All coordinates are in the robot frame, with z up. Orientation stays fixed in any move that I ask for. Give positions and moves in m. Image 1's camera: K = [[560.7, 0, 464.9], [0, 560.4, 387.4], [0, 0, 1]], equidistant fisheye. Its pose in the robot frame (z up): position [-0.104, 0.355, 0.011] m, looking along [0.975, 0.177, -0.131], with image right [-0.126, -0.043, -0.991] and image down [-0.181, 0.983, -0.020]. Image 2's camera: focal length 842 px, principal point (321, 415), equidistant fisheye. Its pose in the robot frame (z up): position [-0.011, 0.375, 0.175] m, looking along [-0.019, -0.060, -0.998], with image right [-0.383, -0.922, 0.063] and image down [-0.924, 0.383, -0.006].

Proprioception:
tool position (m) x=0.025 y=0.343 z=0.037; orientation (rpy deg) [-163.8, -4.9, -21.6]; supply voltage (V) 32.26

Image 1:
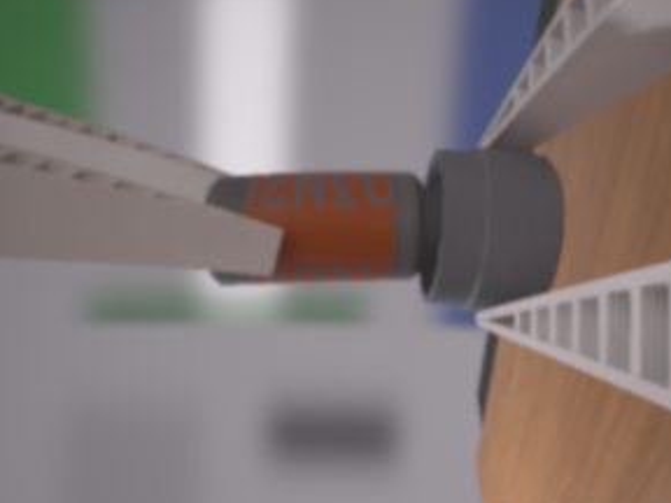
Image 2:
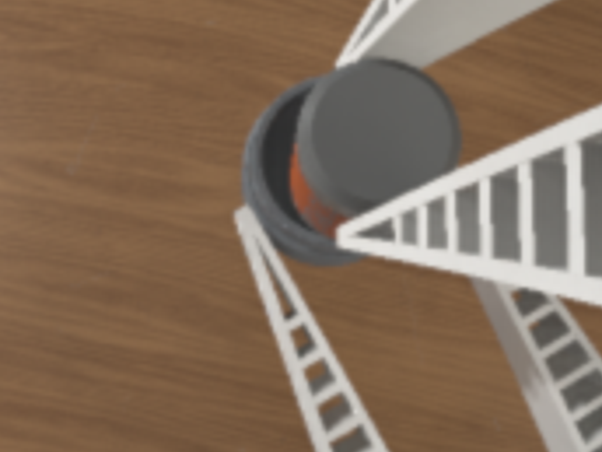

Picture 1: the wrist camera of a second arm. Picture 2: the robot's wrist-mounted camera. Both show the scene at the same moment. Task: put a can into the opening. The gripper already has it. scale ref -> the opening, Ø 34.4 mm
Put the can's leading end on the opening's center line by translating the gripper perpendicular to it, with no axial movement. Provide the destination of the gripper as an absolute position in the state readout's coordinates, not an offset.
x=0.031 y=0.342 z=0.038
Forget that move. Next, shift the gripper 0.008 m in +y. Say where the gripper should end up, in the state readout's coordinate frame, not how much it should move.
x=0.025 y=0.351 z=0.037
